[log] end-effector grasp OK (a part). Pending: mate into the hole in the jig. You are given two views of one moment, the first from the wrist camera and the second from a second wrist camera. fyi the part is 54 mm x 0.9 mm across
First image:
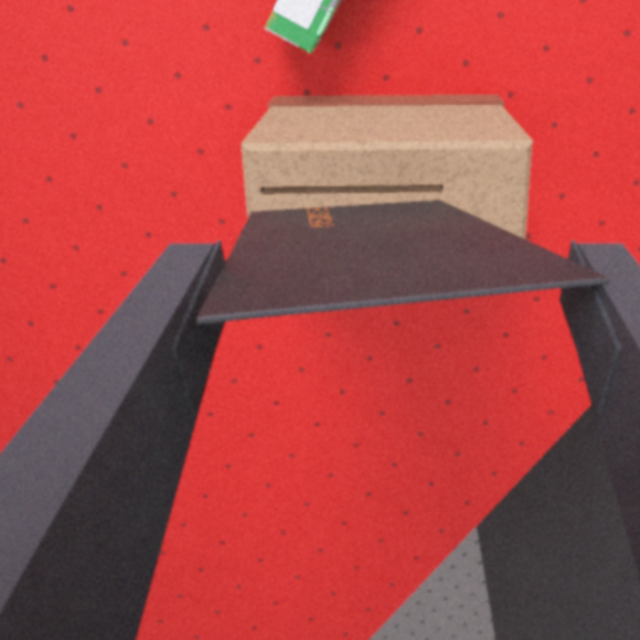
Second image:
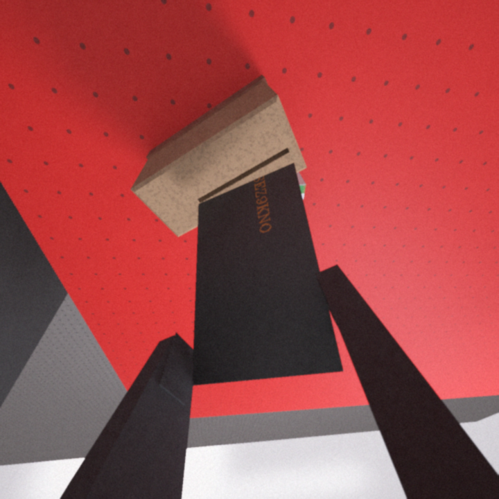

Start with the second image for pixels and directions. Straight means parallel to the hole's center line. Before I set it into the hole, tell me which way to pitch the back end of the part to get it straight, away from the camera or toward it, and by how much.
Toward the camera by 19°
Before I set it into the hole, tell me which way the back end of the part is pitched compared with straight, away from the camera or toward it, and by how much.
Away from the camera by 19°
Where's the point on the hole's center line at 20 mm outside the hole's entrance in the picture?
(243, 195)
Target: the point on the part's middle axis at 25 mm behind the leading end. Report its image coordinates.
(246, 226)
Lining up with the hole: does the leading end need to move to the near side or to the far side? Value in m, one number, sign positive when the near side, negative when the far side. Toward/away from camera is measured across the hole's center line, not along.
-0.001
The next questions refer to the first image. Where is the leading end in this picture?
(348, 206)
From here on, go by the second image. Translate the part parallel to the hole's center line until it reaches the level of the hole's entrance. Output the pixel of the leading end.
(241, 175)
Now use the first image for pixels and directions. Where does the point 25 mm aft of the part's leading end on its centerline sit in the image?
(359, 221)
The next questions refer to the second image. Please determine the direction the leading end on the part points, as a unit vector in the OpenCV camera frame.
[-0.07, -0.87, 0.49]
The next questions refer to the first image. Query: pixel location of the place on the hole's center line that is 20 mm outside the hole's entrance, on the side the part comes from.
(348, 219)
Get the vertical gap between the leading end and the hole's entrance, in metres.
0.011
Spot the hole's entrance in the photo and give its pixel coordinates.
(352, 189)
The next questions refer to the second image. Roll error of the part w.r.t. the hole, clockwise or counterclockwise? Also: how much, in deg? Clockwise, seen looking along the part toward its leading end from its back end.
0 degrees
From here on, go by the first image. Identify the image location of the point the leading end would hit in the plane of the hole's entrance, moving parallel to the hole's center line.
(351, 191)
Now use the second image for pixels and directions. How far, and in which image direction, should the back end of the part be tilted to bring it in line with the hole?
3° to the right
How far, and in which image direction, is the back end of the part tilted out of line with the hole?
3° to the left
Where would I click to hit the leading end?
(242, 185)
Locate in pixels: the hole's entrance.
(241, 176)
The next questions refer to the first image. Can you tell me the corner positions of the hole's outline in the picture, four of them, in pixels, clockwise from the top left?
(260, 187), (443, 184), (443, 192), (261, 195)
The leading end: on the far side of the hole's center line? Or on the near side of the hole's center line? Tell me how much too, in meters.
0.001 m to the far side
